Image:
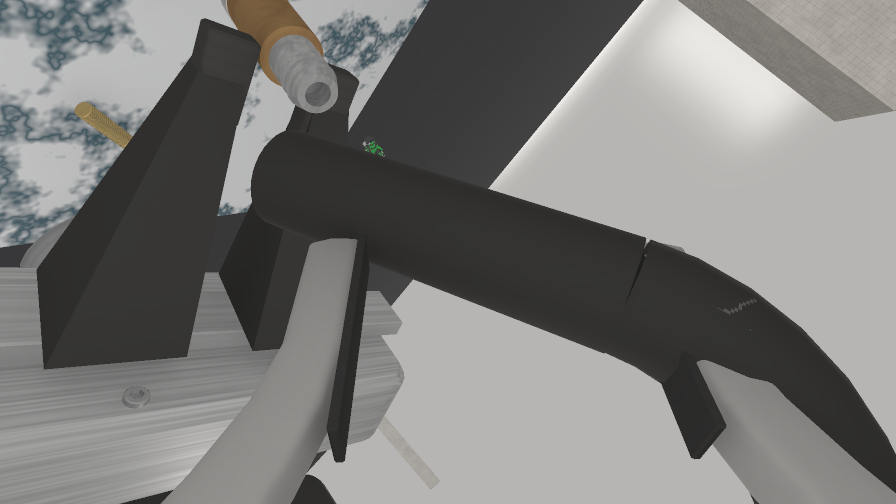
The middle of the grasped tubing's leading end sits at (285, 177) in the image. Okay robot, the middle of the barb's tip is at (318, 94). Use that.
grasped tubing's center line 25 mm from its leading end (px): (423, 225)
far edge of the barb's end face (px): (326, 110)
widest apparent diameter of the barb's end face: 42 px
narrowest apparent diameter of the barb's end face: 37 px
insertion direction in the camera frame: [-0.49, -0.67, 0.55]
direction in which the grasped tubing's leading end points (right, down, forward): [-0.90, -0.32, 0.30]
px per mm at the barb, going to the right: 5.5

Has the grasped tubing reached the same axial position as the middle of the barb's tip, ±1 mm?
no
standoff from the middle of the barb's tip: 15.9 mm
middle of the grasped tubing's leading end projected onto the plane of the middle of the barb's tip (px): (257, 124)

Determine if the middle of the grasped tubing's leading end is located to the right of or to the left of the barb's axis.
left

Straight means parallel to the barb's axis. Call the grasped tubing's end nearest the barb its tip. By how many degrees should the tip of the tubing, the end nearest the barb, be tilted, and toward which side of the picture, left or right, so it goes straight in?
34° to the right
